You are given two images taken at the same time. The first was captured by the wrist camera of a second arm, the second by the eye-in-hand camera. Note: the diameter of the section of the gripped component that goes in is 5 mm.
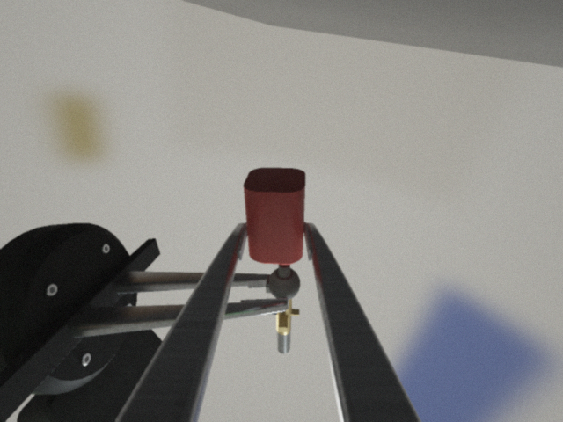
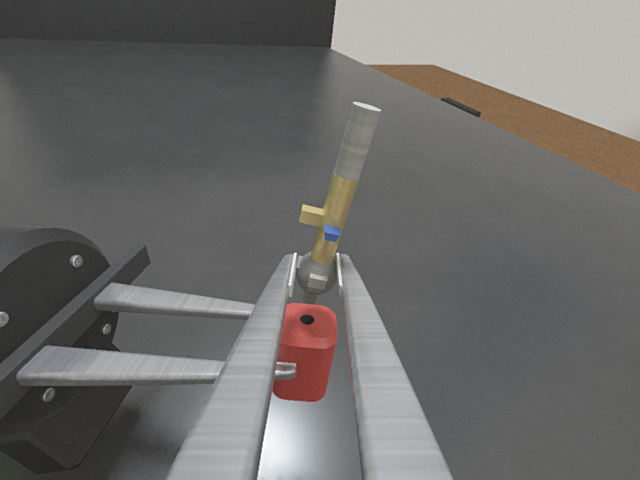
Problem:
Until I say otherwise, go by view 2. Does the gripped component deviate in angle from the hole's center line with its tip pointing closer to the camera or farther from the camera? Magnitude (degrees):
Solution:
farther, 1°
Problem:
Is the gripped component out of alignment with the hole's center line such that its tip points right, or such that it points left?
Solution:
left
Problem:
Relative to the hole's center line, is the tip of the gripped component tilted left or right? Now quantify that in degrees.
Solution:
left, 7°
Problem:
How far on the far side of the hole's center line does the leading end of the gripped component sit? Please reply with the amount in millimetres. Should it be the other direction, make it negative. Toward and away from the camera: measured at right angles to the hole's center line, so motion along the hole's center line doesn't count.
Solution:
+3
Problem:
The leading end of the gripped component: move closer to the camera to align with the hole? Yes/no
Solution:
yes
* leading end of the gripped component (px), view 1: x=284, y=263
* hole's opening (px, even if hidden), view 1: x=277, y=250
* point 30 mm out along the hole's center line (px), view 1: x=278, y=303
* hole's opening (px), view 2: x=307, y=319
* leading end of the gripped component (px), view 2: x=309, y=299
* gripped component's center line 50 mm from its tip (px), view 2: x=348, y=167
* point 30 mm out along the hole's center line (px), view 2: x=317, y=248
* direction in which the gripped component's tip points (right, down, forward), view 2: [-0.24, 0.83, 0.51]
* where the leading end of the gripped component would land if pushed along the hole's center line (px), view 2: x=307, y=313
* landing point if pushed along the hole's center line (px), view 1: x=284, y=251
